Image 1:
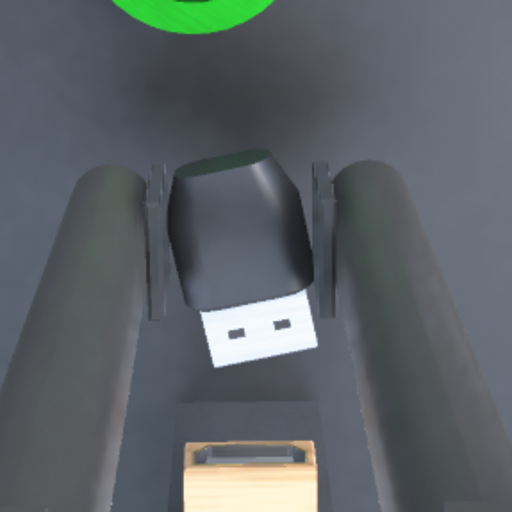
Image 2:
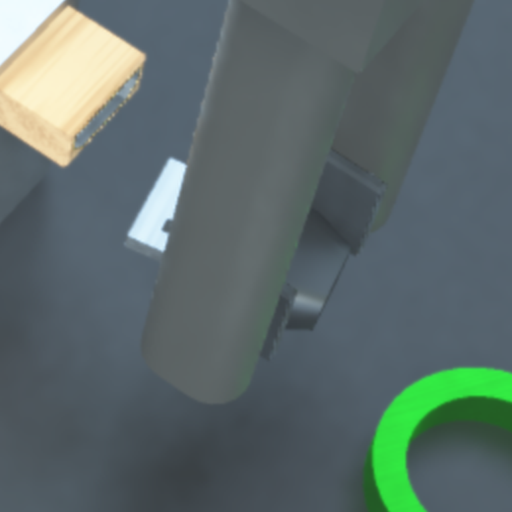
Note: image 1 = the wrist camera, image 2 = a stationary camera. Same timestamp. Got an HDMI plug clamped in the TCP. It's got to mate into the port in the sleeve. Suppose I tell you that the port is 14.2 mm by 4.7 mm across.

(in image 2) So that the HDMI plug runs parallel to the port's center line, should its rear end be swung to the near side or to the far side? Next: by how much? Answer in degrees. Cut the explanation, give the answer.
near side, 6.7°
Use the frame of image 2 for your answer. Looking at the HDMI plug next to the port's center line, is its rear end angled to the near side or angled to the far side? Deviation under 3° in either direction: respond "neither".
far side
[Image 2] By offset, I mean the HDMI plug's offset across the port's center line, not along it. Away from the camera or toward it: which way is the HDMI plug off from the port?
away
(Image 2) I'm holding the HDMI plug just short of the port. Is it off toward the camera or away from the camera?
It's off away from the camera.
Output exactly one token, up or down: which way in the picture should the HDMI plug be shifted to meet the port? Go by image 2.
up
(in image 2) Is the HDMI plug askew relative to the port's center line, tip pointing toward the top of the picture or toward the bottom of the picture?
down
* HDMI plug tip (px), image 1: [265, 351]
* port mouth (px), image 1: [249, 454]
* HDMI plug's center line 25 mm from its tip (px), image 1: [225, 177]
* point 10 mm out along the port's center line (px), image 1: [248, 384]
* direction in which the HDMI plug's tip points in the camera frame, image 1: [0.22, 0.94, 0.27]
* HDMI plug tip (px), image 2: [145, 205]
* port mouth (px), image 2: [106, 112]
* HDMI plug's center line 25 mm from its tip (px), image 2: [318, 282]
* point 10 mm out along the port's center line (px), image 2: [167, 152]
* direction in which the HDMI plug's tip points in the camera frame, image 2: [-0.88, -0.41, 0.22]
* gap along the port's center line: 9.8 mm
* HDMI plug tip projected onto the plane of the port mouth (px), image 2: [86, 165]
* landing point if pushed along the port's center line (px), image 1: [266, 417]
